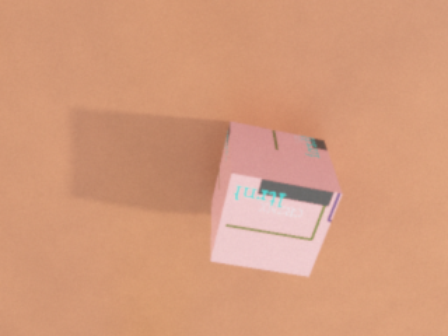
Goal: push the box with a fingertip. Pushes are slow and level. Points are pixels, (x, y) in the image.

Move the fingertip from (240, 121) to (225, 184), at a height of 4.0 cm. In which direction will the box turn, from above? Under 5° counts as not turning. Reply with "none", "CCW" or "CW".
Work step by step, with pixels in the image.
In the image, it goes mostly down.
The center of mass is at (269, 198). Projected to the push's height, it's at (270, 205).
The push's line passes left of the center of mass.
Pushing down, left of the center of mass, turns it counterclockwise.
Answer: CCW
